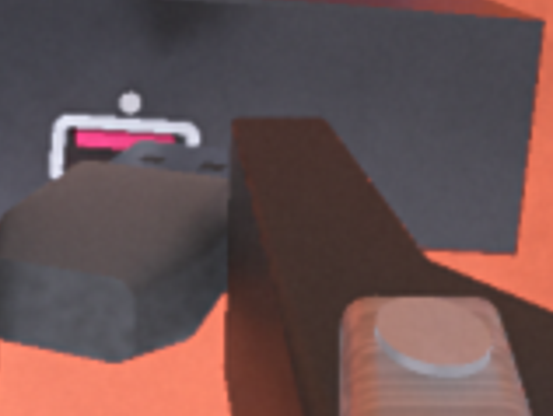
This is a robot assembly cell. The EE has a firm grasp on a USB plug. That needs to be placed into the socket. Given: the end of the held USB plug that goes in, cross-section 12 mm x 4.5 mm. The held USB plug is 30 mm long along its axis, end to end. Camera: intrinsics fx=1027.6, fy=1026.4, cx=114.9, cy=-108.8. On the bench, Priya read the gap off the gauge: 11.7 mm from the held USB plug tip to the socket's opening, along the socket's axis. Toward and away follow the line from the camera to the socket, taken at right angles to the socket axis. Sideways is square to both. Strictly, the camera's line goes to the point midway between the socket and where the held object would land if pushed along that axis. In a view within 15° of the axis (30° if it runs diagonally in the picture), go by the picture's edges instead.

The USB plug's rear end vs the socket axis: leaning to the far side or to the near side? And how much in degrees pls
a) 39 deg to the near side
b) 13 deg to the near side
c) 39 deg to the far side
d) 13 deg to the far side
b

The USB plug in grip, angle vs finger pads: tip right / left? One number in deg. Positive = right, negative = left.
+22

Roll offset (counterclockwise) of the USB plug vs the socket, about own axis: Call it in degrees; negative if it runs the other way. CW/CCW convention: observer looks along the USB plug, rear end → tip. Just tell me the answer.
+6

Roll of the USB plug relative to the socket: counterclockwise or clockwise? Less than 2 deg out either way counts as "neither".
Counterclockwise
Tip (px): (202, 170)
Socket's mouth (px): (124, 153)
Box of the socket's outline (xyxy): [61, 125, 188, 180]
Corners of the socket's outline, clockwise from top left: (65, 125), (188, 134), (183, 180), (61, 172)
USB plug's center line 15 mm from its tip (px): (142, 227)
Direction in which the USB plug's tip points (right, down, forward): [0.38, -0.03, 0.93]
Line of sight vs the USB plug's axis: 24 deg
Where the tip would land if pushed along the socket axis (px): (181, 130)
